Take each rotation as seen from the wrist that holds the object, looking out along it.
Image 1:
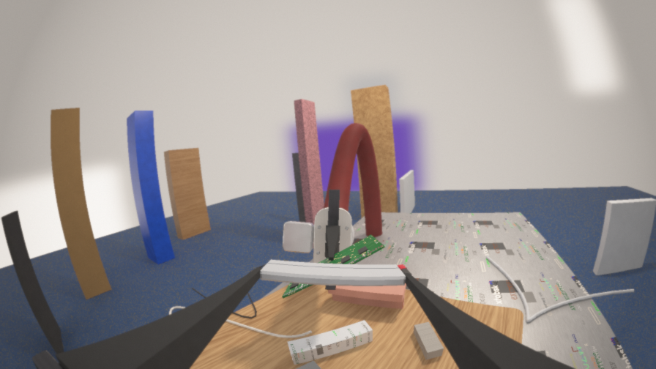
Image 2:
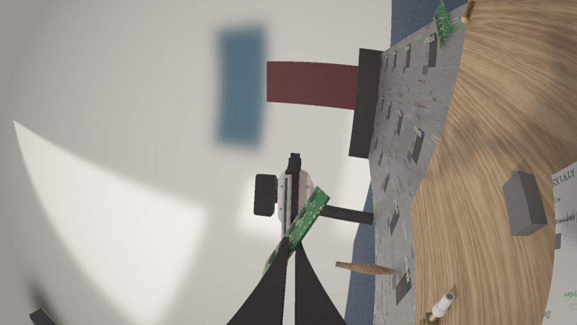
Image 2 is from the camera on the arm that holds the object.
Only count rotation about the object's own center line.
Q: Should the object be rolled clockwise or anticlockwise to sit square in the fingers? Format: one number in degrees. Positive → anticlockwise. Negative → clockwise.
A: +30
